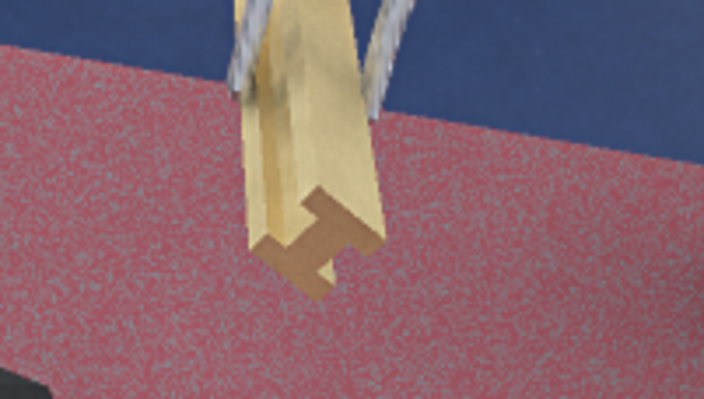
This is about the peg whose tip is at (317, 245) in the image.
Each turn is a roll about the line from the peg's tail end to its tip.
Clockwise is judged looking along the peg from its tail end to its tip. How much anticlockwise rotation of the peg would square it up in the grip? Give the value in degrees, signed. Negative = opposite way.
-27.9

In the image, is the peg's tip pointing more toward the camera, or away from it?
Toward
